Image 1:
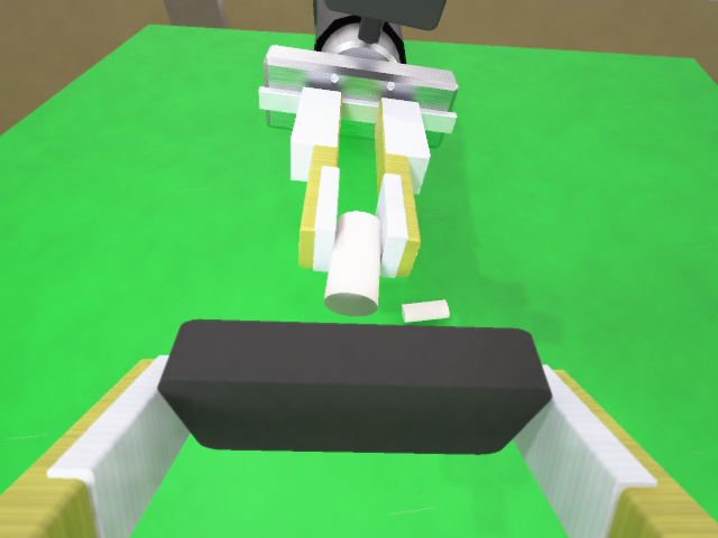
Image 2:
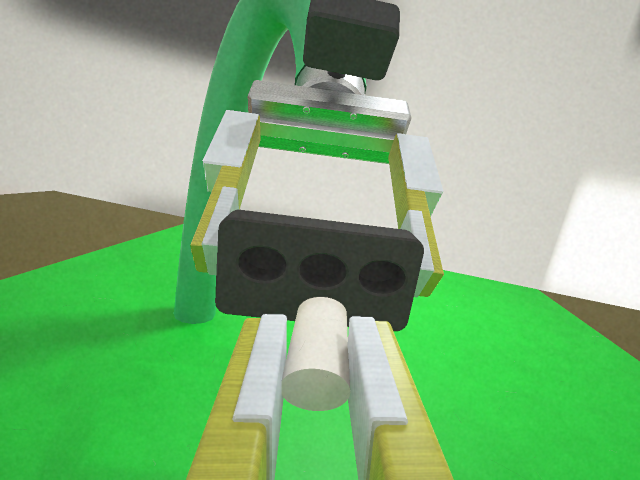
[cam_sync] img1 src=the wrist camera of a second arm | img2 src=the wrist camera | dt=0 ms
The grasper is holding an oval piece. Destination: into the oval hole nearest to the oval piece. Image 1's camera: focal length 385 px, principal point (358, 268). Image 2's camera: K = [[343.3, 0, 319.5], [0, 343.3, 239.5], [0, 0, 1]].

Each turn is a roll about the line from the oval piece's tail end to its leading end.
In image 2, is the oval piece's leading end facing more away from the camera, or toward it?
Away
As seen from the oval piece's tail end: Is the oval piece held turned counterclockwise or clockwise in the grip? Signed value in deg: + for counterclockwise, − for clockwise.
0
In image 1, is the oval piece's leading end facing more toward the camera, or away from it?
Toward
